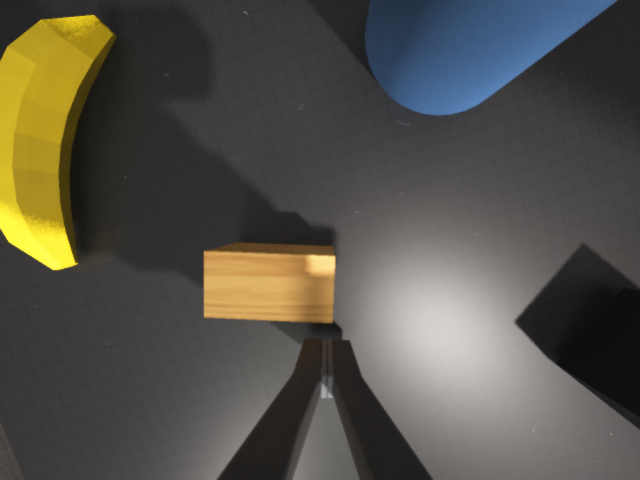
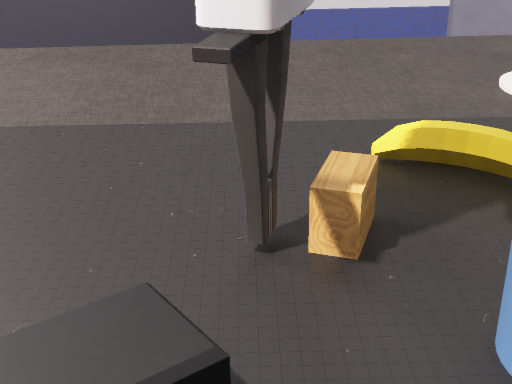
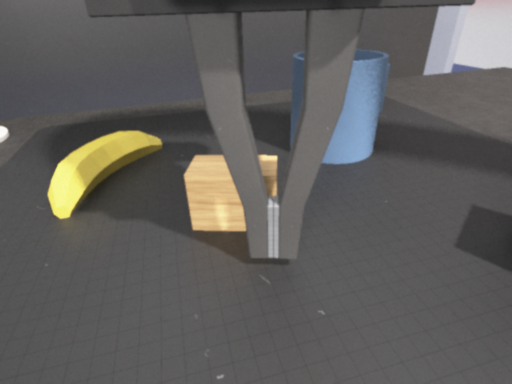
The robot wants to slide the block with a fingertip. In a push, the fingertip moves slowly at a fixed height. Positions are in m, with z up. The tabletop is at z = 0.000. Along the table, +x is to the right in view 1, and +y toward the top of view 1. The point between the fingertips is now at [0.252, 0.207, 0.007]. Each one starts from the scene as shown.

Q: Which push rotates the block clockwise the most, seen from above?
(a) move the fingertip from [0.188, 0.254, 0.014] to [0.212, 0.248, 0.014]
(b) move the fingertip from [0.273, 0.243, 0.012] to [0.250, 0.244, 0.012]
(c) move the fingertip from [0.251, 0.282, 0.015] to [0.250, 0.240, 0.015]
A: (c)

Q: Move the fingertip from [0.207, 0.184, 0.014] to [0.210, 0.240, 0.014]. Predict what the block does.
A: It slides, and turns clockwise by about 20° (seen from above).

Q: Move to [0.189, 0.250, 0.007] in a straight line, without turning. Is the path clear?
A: No

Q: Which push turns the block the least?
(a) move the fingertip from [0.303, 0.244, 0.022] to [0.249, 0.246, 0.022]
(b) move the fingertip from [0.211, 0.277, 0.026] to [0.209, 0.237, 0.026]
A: (a)

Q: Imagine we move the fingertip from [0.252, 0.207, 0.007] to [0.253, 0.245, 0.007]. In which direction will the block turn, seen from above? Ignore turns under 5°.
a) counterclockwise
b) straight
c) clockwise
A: a
